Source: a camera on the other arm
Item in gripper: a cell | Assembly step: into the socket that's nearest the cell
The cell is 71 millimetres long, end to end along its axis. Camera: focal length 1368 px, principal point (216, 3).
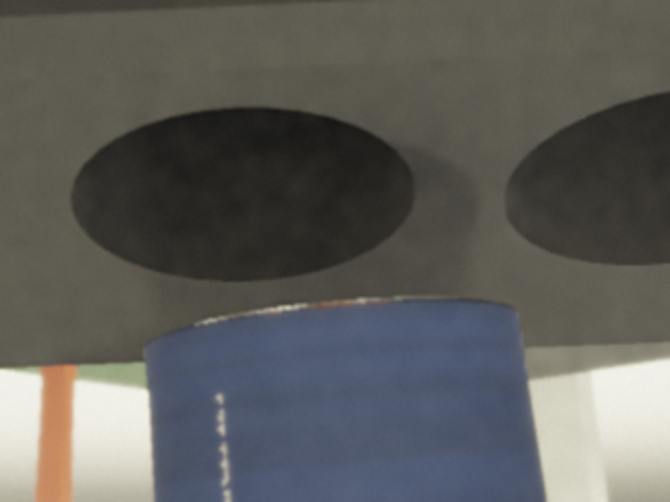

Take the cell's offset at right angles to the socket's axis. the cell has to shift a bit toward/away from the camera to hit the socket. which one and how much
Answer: away, 2.2 mm

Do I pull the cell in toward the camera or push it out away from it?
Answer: Push it out away from the camera, 2.2 mm.

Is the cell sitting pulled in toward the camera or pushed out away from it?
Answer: Pulled in toward the camera, 2.2 mm.

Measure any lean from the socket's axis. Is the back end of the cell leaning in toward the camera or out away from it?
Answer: away

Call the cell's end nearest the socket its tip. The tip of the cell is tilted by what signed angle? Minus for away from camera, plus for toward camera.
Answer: +17°

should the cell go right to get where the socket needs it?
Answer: no

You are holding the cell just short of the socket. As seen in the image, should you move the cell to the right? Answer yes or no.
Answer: No

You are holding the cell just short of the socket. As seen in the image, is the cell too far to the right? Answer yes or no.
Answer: Yes

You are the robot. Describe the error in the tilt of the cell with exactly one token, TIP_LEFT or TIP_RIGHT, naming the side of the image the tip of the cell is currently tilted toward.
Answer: TIP_LEFT

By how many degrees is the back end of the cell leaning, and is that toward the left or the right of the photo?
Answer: 3°, toward the right.

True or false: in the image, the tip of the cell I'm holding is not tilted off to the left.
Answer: False
